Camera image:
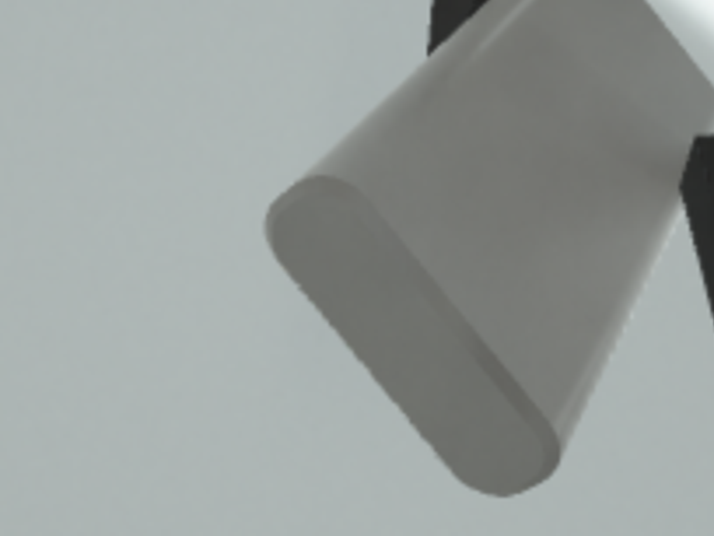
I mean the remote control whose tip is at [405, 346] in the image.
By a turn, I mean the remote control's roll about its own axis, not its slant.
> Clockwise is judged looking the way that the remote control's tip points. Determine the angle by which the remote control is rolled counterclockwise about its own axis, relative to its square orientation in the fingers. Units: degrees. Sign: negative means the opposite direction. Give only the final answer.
32
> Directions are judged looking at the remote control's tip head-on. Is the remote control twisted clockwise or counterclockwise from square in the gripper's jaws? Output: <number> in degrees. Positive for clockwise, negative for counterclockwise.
32
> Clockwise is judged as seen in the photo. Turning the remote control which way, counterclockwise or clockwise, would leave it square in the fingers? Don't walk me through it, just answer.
counterclockwise
